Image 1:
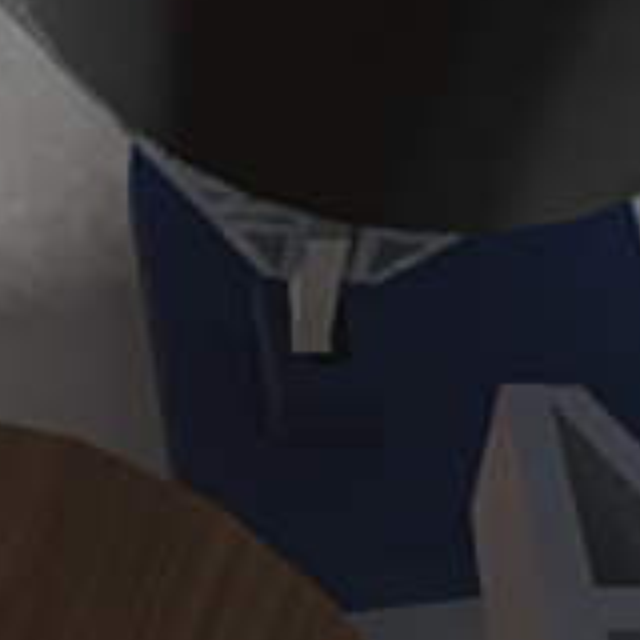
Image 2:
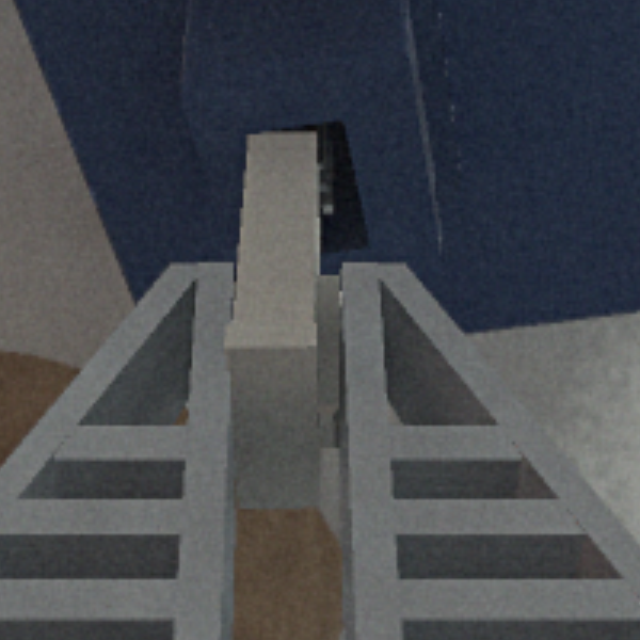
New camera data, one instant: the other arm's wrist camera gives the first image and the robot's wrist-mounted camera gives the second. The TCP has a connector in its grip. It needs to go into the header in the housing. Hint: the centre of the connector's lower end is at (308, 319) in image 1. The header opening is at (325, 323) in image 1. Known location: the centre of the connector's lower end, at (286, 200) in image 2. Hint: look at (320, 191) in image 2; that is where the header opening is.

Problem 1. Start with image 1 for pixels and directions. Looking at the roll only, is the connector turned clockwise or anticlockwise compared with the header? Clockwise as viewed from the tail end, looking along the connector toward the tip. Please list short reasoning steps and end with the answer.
Across its tip, its midline runs from (291, 319) to (325, 319)
Matched to the header, that would run from (291, 321) to (325, 317)
So it's rolled about 9° clockwise
Answer: clockwise

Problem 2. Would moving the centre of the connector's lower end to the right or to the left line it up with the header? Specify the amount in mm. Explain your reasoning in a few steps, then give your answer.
Tip at (308, 319), header at (325, 323)
Gap along the axis ≈ 0.9 mm
Pushed straight in, it lands at (307, 322)
Its miss has a component of 17.8 px to the left
Scale that way ≈ 7.65 px/mm
Offset = 17.8 / 7.65 = 2.3 mm
Answer: 2.3 mm right

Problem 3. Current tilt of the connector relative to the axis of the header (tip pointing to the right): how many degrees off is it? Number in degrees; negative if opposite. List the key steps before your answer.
Tip at (308, 319)
10 mm back along its center line: (315, 270)
If it were straight, that would be at (317, 279)
The difference has a component of 3.2 px to the left
At about 7.98 px/mm, that's 3.2 / 7.98 = 0.4 mm
Its tail end leans asin(0.4 / 10) = 2° that way, so its tip points to the right
Answer: 2

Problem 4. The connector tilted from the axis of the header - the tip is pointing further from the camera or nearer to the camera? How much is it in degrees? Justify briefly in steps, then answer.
Tip at (308, 319)
10 mm back along its center line: (315, 270)
If it were straight, that would be at (317, 279)
The difference has a component of 8.9 px further from the camera
At about 6.89 px/mm, that's 8.9 / 6.89 = 1.3 mm
Its tail end leans asin(1.3 / 10) = 7° that way, so its tip points nearer to the camera
Answer: 7° nearer
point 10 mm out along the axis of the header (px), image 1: (335, 284)
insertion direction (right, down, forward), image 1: [-0.01, 0.37, 0.93]
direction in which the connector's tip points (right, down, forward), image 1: [0.00, 0.49, 0.87]
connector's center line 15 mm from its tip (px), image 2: (279, 337)
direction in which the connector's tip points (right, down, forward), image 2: [0.03, -0.67, 0.74]
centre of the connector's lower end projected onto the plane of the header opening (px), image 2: (286, 191)
